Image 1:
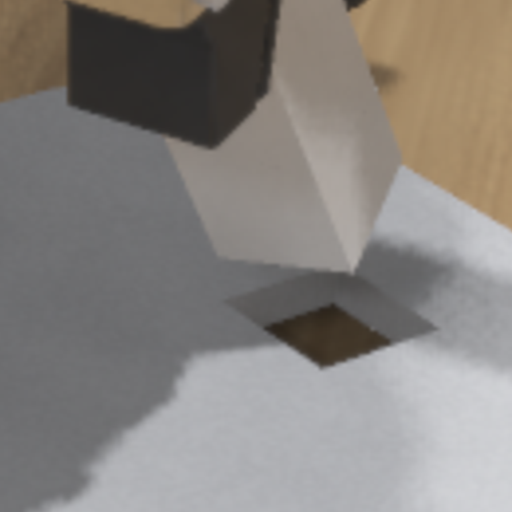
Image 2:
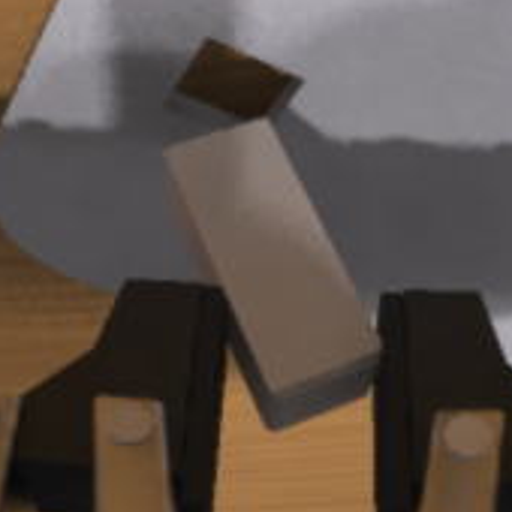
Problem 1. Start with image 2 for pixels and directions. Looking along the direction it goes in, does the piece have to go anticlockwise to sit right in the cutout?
No
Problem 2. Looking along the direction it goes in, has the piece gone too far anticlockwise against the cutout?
Yes
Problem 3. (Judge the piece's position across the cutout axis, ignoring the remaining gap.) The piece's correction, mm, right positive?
1.1 mm
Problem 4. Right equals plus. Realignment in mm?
1.1 mm
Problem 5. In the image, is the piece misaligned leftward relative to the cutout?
Yes
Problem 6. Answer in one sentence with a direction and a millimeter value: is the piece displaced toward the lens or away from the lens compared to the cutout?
It is displaced 3.4 mm away from the lens.
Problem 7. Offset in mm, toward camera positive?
-3.4 mm
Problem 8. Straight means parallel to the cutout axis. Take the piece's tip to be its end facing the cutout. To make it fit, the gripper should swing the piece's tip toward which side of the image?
Right
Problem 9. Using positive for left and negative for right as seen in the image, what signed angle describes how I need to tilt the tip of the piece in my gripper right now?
-28°
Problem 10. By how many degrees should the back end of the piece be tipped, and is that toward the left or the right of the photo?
28°, toward the left.
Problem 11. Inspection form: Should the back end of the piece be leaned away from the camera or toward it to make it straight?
The back end should be leaned 9° toward the camera.
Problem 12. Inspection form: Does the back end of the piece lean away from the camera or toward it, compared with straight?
The back end leans 9° away from the camera.
